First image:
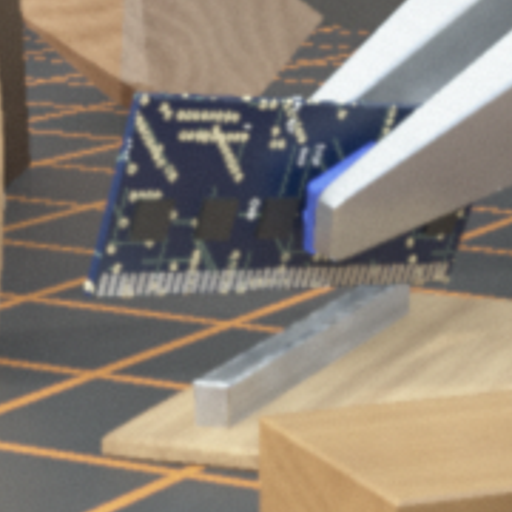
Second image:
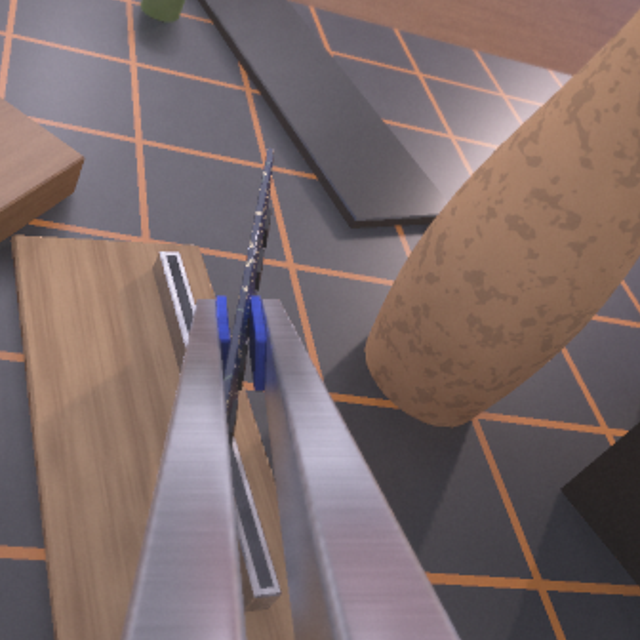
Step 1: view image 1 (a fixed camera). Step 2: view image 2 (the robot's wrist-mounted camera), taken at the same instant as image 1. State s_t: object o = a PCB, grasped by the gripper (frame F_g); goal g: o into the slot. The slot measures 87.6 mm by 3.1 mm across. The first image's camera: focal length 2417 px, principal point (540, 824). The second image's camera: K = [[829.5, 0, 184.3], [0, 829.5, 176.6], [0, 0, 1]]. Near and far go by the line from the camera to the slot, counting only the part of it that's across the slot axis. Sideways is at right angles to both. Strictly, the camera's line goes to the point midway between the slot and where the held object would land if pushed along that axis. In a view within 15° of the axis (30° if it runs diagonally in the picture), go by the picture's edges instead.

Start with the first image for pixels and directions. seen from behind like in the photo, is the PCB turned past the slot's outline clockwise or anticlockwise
clockwise

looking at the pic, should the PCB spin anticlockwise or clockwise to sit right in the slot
anticlockwise

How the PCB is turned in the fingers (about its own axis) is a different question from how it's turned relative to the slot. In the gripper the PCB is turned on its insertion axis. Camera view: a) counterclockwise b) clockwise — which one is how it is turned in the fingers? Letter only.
b

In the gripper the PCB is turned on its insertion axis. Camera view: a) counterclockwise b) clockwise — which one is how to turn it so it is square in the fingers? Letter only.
a

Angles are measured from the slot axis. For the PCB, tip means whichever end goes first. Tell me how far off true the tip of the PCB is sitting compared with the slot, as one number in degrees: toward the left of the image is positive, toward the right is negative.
16.9°

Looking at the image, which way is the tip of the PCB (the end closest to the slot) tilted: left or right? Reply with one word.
left

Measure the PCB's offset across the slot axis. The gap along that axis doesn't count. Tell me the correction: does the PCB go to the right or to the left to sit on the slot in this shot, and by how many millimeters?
To the right, 5.4 millimeters

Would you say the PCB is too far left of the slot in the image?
Yes

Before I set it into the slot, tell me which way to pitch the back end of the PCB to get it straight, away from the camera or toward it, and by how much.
Away from the camera by 8.1°

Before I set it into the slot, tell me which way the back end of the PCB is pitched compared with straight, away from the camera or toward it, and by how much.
Toward the camera by 8.1°
